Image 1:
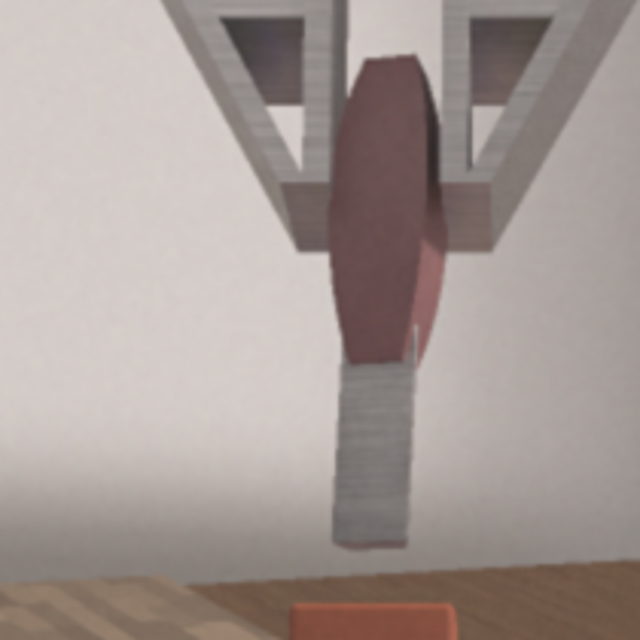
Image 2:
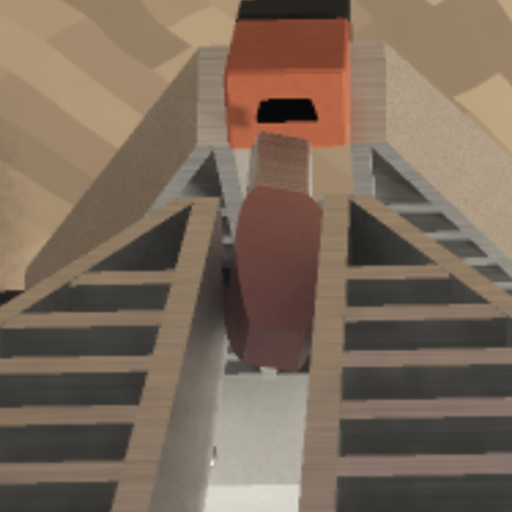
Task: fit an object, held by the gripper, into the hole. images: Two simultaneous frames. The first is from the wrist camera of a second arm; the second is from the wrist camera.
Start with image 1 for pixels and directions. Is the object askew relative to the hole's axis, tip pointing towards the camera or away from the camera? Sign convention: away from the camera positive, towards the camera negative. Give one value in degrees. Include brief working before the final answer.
Tip at [372, 545]
30 mm back along its center line: [391, 169]
If it were straight, that would be at [377, 167]
The difference has a component of 1.0 px away from the camera
At about 6.39 px/mm, that's 1.0 / 6.39 = 0.2 mm
Its tail end leans asin(0.2 / 30) = 0° that way
Answer: 0

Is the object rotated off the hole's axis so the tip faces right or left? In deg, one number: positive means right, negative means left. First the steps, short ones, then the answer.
Tip at [372, 545]
30 mm back along its center line: [391, 169]
If it were straight, that would be at [377, 167]
The difference has a component of 13.8 px right
At about 13.13 px/mm, that's 13.8 / 13.13 = 1.1 mm
Its tail end leans asin(1.1 / 30) = 2° that way, so its tip points left
Answer: -2

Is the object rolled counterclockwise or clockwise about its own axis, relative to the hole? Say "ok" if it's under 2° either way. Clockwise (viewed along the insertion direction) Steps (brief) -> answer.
Across its tip, its midline runs from [335, 546] to [410, 544]
Matched to the hole, that would run from [333, 544] to [411, 546]
So it's rolled about 13° clockwise
Answer: clockwise

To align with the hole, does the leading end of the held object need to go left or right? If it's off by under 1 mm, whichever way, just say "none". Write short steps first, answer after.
Tip at [372, 545], hole at [375, 616]
Gap along the axis ≈ 5.0 mm
Pushed straight in, it lands at [372, 611]
Its miss has a component of 3.8 px left
Scale that way ≈ 13.66 px/mm
Offset = 3.8 / 13.66 = 0.3 mm
Answer: none

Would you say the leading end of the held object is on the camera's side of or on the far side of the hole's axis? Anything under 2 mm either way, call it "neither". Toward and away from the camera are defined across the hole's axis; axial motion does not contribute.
neither

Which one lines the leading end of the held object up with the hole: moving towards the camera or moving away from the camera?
away
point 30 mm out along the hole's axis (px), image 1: [380, 237]
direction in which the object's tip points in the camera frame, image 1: [-0.03, 0.98, -0.18]
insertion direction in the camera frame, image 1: [0.00, 0.99, -0.17]
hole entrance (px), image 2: [286, 110]
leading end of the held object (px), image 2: [282, 145]
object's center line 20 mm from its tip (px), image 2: [278, 238]
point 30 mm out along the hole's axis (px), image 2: [267, 251]
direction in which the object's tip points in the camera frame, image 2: [-0.03, -0.49, 0.87]
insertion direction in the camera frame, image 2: [0.00, -0.49, 0.87]
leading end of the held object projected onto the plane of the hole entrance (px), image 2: [285, 125]
